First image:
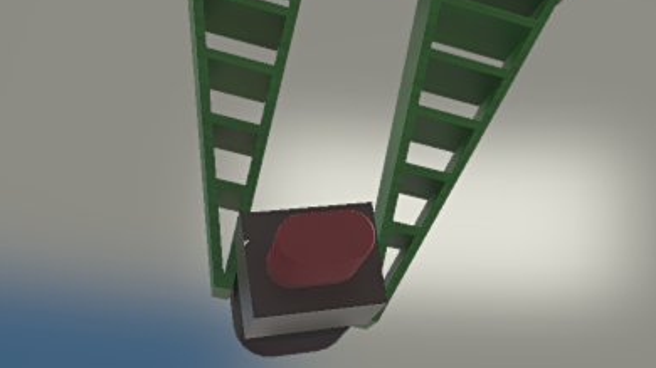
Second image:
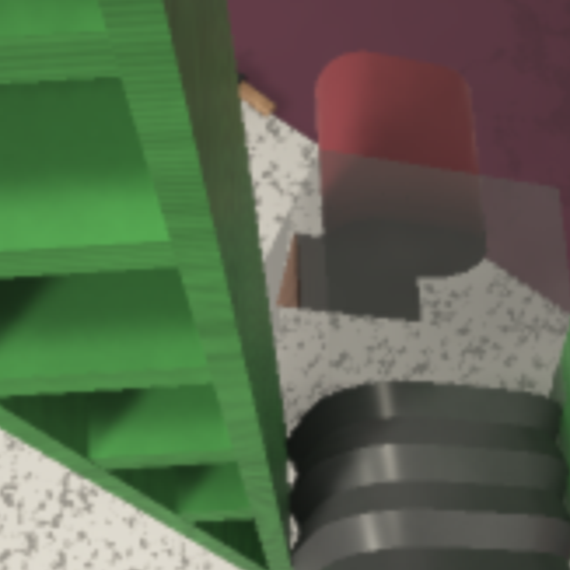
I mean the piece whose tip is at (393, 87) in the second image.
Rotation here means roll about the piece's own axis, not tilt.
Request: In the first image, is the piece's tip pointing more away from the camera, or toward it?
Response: Toward

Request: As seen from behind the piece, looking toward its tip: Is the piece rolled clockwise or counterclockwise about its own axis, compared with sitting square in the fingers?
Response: Clockwise
